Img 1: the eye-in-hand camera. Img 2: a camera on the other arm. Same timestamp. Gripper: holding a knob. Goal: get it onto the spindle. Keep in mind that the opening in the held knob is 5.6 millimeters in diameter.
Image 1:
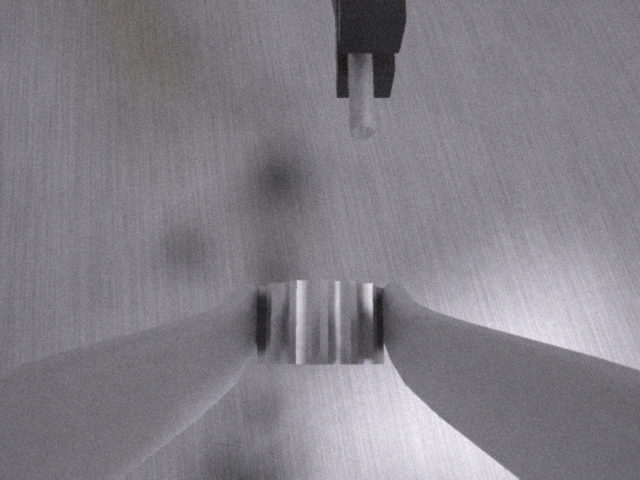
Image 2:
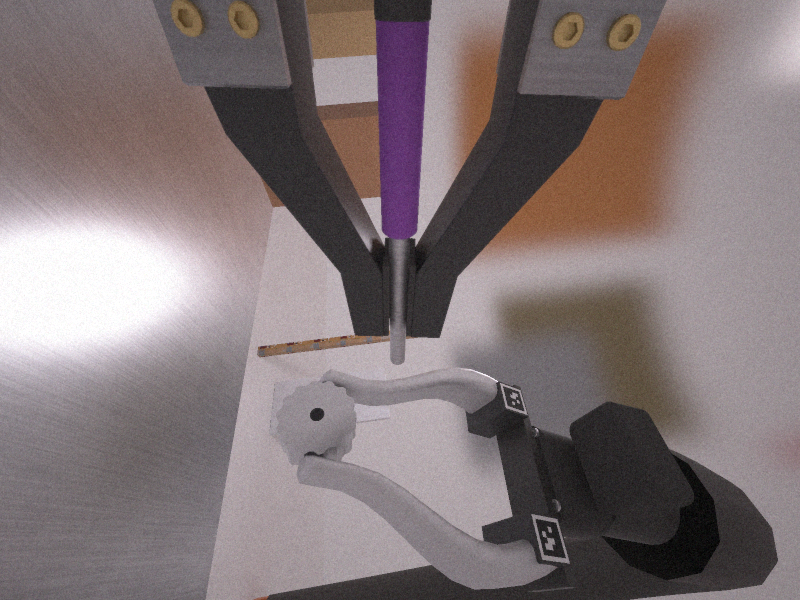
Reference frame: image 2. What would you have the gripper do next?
Tilt the knob's tail end 6.0 degrees right, pivoting on its leading end. Shift the knob 32.7 mm right and 1.0 mm farther from the camera. Then push it straight on.
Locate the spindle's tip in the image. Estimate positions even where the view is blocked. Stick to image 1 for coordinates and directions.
(362, 133)
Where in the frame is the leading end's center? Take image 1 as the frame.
(319, 289)
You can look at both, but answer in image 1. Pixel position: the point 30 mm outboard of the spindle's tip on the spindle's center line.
(366, 270)
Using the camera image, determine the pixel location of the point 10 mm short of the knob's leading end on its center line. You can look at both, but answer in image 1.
(319, 329)
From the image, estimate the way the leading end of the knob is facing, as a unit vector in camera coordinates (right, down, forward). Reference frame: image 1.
[0.00, -0.97, 0.23]
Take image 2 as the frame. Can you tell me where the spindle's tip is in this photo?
(397, 358)
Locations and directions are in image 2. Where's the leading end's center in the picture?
(317, 414)
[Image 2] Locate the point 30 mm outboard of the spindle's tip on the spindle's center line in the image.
(396, 401)
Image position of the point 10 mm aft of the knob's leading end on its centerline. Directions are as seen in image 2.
(318, 425)
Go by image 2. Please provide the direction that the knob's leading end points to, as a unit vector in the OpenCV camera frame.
[0.12, -0.72, -0.68]
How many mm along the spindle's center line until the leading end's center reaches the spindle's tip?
25.7 mm
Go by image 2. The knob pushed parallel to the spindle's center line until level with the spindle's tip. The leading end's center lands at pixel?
(304, 378)
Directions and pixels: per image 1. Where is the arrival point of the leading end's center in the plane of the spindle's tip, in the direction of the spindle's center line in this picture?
(319, 195)
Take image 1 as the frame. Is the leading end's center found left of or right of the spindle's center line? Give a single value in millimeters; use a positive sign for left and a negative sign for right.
10.2
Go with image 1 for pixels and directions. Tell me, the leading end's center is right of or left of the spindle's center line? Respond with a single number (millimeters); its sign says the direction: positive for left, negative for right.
10.2
